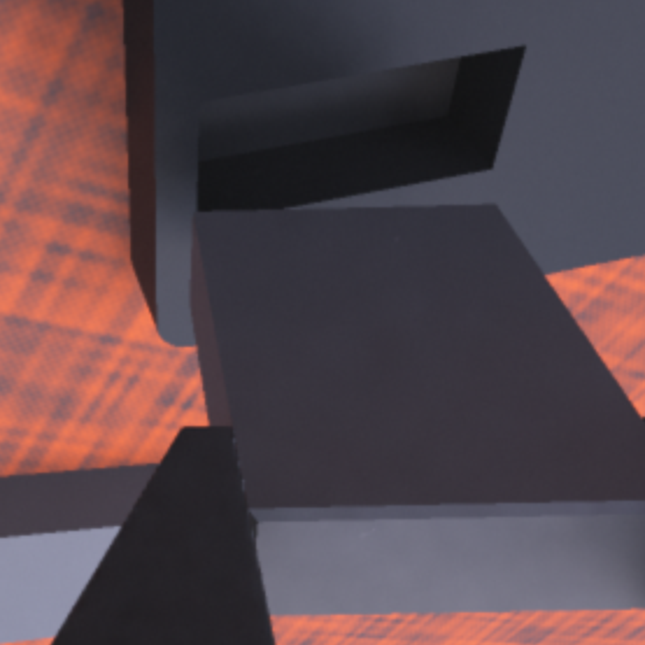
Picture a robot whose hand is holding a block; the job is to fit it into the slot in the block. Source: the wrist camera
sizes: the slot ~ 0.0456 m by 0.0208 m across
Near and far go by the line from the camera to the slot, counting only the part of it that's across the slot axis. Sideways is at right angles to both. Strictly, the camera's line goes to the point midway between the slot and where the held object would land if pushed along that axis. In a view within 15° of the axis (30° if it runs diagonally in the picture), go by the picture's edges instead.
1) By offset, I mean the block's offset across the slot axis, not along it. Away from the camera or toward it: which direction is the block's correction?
Toward the camera.
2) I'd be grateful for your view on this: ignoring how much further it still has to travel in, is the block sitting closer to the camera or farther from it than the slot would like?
farther
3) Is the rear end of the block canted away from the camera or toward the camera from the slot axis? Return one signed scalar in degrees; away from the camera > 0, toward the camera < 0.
-14.6
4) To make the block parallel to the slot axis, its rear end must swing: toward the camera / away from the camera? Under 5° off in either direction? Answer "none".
away
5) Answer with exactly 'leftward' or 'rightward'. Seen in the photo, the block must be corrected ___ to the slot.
rightward
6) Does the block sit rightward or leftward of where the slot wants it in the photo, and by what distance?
Leftward, 10.3 mm
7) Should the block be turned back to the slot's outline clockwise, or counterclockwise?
counterclockwise
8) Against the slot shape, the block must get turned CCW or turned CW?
CCW
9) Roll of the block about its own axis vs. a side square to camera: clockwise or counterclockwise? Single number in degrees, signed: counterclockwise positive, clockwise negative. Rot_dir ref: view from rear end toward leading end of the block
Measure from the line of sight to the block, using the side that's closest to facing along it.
-23.8
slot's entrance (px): [356, 138]
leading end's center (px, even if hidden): [336, 251]
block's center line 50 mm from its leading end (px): [445, 528]
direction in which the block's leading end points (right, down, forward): [0.00, -0.57, 0.82]
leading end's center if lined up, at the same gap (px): [396, 194]
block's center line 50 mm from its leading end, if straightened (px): [529, 570]
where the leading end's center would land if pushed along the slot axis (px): [301, 193]
